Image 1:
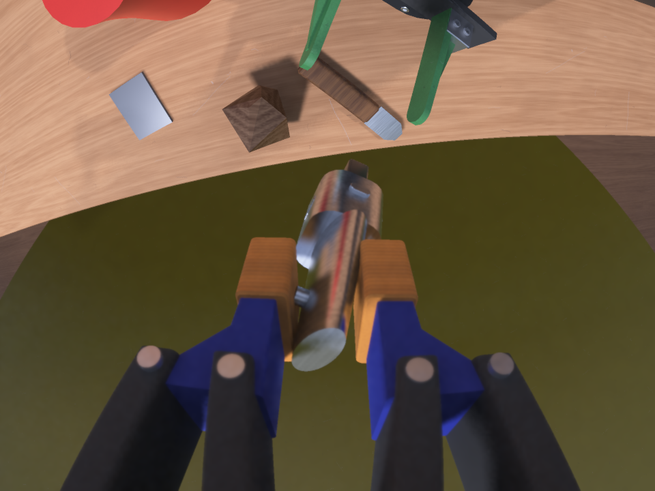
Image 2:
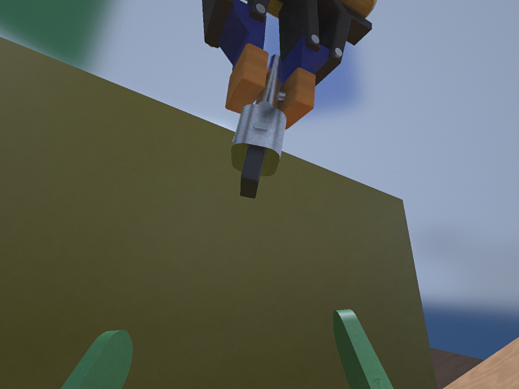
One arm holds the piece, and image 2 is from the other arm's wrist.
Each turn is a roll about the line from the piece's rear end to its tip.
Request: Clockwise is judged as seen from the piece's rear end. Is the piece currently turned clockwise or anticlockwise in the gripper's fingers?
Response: Clockwise

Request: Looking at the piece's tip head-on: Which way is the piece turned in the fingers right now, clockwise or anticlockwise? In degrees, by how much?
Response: 21.0° anticlockwise

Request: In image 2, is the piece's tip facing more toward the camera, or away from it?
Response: Toward
